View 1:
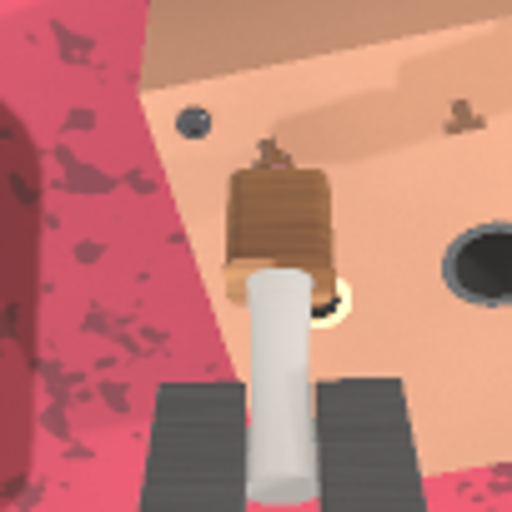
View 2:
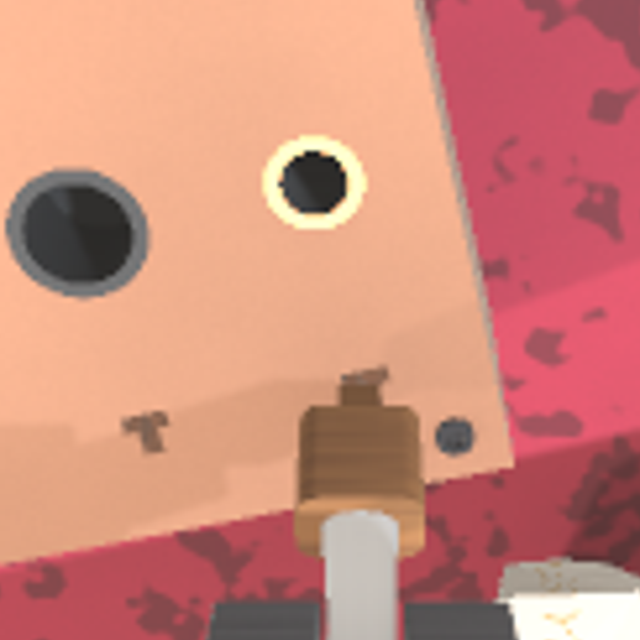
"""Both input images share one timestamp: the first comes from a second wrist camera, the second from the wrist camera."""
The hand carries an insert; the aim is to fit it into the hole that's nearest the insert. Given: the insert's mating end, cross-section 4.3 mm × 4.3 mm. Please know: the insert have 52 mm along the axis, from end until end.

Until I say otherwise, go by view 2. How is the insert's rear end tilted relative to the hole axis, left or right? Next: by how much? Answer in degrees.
0°

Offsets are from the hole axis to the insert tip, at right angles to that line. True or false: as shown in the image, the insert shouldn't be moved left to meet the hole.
True

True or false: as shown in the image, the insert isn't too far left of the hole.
False

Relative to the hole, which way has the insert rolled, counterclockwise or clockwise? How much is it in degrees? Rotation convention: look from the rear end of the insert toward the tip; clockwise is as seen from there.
Unclear from this view: probably between 19° clockwise and 17° counterclockwise. I'd look again from closer, or from another side.

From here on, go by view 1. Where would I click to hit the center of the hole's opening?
[270, 155]

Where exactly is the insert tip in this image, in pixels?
[278, 162]

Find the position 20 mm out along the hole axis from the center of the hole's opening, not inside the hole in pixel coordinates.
[271, 260]

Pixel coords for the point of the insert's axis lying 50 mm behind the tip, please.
[281, 471]

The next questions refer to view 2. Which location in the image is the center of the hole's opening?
[369, 391]

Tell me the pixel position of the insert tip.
[359, 402]

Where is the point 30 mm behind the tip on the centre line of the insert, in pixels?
[360, 577]

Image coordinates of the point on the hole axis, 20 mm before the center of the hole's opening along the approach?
[370, 496]

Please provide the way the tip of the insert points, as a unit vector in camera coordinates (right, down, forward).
[-0.01, -0.53, 0.85]

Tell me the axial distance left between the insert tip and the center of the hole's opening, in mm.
1.8 mm

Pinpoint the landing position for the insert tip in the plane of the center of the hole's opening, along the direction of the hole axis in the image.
[359, 393]

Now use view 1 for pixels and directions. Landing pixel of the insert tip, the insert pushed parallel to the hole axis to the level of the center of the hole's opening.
[278, 153]

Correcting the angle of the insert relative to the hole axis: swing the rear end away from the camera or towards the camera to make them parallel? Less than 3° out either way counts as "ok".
ok

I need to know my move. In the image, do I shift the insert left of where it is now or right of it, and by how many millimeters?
Left of it, 1.0 mm
